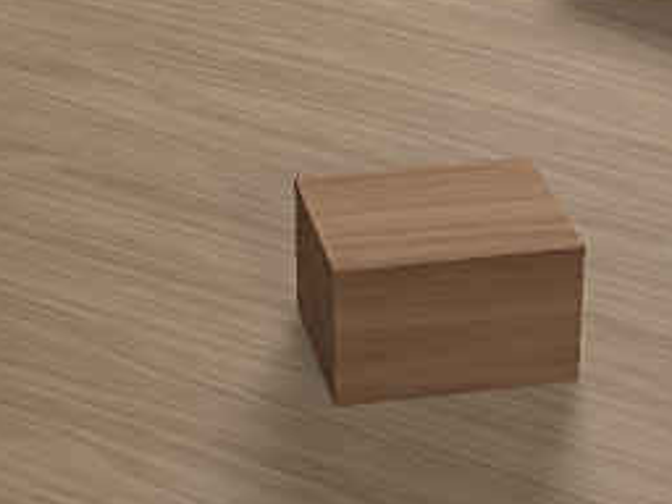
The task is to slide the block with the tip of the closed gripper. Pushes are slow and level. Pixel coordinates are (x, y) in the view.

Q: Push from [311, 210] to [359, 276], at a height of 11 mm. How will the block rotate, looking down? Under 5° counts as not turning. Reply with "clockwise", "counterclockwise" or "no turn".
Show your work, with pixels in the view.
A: In the view, it goes mostly down.
The center of mass is at [435, 278]. Projected to the push's height, it's at [435, 289].
The push's line passes left of the center of mass.
Pushing down, left of the center of mass, turns it counterclockwise.
Answer: counterclockwise
